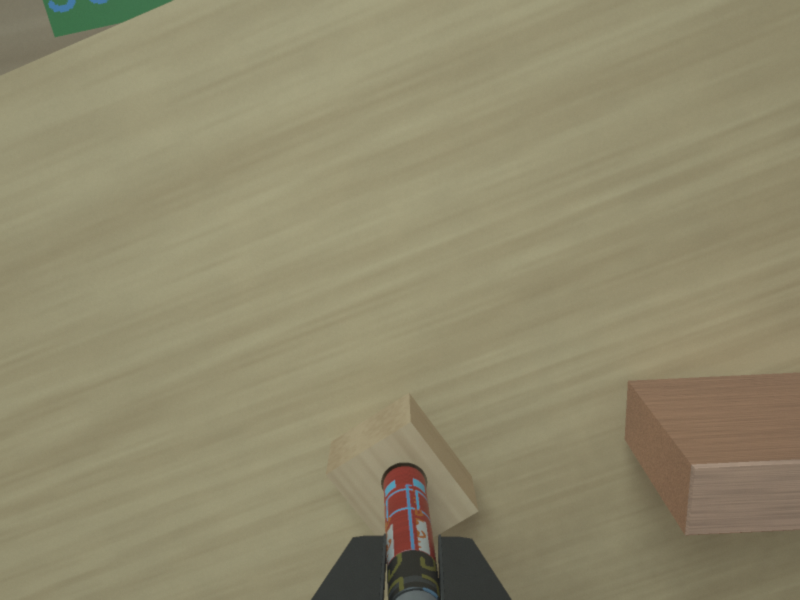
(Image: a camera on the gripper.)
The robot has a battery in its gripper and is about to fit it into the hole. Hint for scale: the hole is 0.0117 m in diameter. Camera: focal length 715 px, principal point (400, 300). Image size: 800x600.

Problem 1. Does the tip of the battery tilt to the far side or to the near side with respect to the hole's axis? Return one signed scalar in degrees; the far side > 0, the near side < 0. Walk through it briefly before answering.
Tip at (404, 483)
30 mm back along its center line: (411, 562)
If it were straight, that would be at (406, 562)
The difference has a component of 0.2 px to the far side
At about 3.99 px/mm, that's 0.2 / 3.99 = 0.1 mm
Its back end leans asin(0.1 / 30) = 0° that way
Answer: 0

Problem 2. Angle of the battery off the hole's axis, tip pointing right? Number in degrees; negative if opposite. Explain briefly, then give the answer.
Tip at (404, 483)
30 mm back along its center line: (411, 562)
If it were straight, that would be at (406, 562)
The difference has a component of 4.5 px right
At about 4.76 px/mm, that's 4.5 / 4.76 = 0.9 mm
Its back end leans asin(0.9 / 30) = 2° that way, so its tip points left
Answer: -2

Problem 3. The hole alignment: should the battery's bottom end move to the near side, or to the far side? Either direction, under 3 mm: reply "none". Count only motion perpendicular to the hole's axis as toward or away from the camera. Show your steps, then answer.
Tip at (404, 483), hole at (404, 482)
Gap along the axis ≈ 1.8 mm
Pushed straight in, it lands at (404, 480)
Its miss has a component of 2.6 px to the near side
Scale that way ≈ 3.46 px/mm
Offset = 2.6 / 3.46 = 0.8 mm
Answer: none

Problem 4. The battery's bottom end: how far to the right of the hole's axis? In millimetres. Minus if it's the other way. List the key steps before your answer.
Tip at (404, 483), hole at (404, 482)
Gap along the axis ≈ 1.8 mm
Pushed straight in, it lands at (404, 480)
Its miss has a component of 0.1 px right
Scale that way ≈ 3.96 px/mm
Offset = 0.1 / 3.96 = 0.0 mm
Answer: 0.0
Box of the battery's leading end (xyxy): [384, 466, 424, 501]
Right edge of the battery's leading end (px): (424, 482)
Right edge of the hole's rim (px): (427, 481)
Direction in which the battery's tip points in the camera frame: [-0.04, -0.31, 0.95]
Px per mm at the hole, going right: 4.0
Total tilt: 2°
